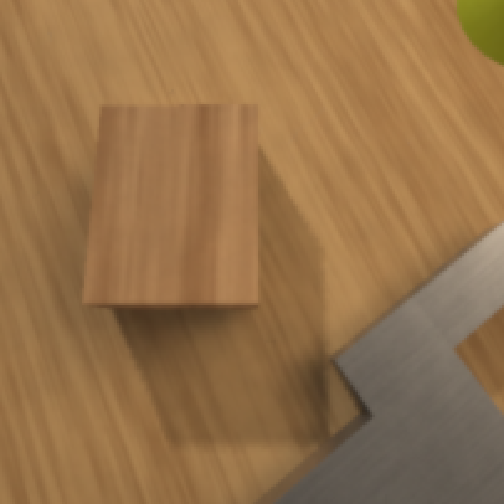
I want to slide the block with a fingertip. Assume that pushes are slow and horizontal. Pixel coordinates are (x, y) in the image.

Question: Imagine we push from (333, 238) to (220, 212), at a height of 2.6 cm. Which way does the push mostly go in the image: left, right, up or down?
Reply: left

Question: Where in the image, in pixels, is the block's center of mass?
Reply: (182, 210)

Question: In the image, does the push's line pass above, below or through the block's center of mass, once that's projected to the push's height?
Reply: Through it

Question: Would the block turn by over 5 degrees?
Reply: No
